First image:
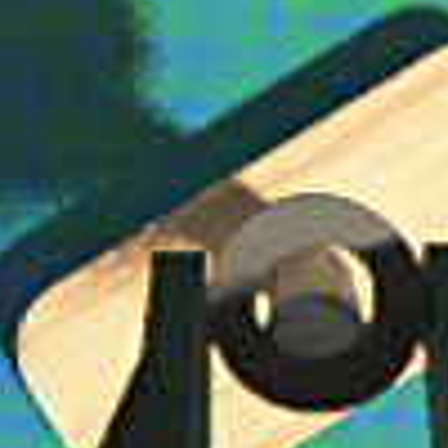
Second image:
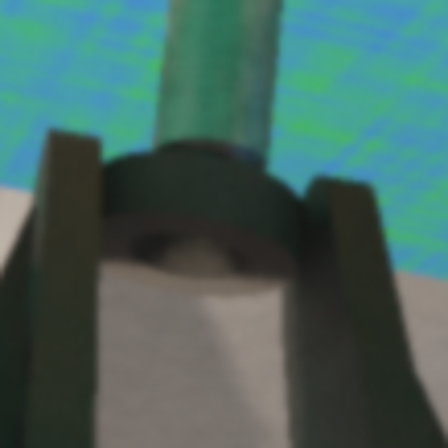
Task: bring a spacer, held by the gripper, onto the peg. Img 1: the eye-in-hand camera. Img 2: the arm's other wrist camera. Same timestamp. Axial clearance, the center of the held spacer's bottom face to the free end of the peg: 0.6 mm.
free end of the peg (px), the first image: [315, 348]
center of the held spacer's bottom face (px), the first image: [314, 298]
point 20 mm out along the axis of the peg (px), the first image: [316, 380]
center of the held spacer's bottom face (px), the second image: [197, 195]
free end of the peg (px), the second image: [208, 170]
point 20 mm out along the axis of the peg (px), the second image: [187, 381]
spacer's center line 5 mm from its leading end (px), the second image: [189, 245]
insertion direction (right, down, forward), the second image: [0.10, -0.93, 0.35]
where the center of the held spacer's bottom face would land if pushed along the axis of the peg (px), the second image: [197, 189]
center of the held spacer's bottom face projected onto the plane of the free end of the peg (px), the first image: [314, 298]
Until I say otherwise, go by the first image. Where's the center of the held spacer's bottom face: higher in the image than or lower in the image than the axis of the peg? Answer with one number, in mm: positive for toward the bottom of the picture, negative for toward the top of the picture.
-4.9
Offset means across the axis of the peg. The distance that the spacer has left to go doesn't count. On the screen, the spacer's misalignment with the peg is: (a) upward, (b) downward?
(a) upward
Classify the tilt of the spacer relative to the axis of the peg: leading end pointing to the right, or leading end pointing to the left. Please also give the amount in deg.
3° left
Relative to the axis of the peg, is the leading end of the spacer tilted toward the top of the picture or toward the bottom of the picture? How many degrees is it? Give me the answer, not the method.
0°
